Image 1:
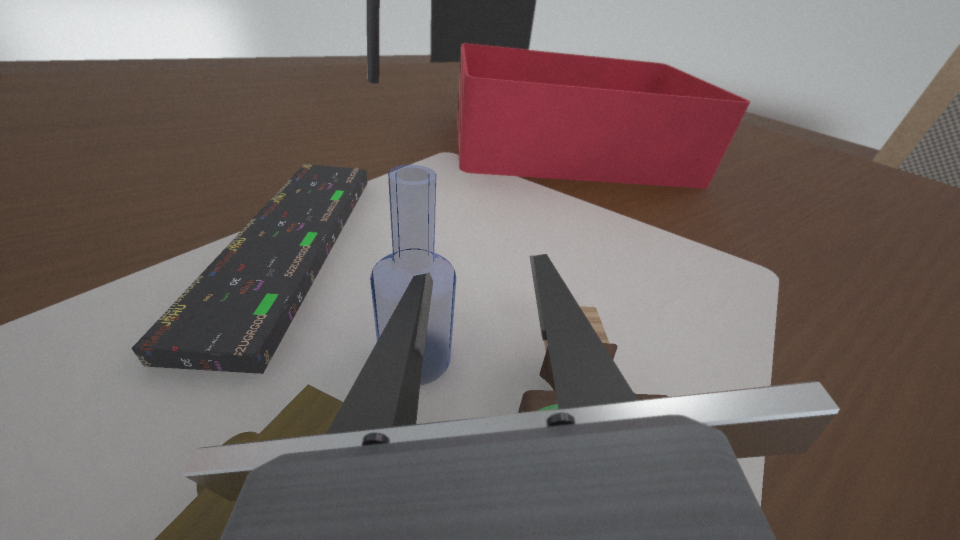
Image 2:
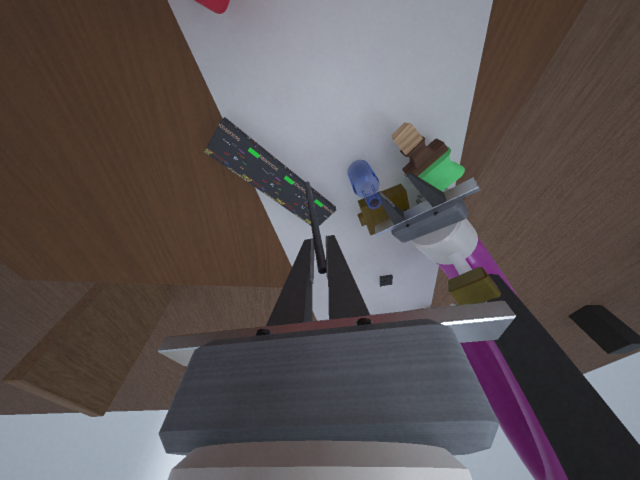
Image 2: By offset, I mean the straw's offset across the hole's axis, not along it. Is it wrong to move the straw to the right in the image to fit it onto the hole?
No
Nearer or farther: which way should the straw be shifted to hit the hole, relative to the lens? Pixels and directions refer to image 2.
Farther
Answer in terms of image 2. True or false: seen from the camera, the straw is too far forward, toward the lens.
True
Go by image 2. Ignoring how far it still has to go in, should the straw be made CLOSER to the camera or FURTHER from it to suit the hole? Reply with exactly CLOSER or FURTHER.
FURTHER
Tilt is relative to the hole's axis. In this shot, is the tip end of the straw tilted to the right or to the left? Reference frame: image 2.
It's tilted to the left.
